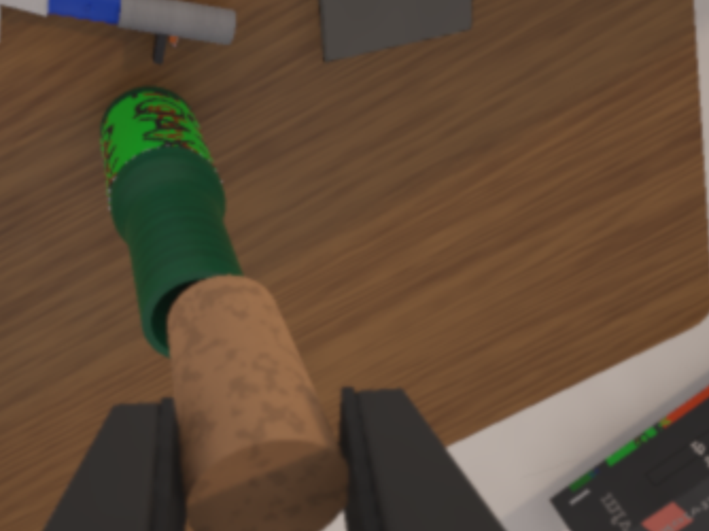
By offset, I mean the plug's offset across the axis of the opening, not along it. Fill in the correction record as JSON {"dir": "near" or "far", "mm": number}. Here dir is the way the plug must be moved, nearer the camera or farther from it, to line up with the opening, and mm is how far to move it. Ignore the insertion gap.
{"dir": "far", "mm": 18.0}
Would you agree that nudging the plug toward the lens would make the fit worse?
Yes
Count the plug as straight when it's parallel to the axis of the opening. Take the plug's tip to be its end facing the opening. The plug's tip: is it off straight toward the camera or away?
Away, by 2°.
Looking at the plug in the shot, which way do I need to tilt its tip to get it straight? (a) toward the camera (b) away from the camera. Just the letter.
a
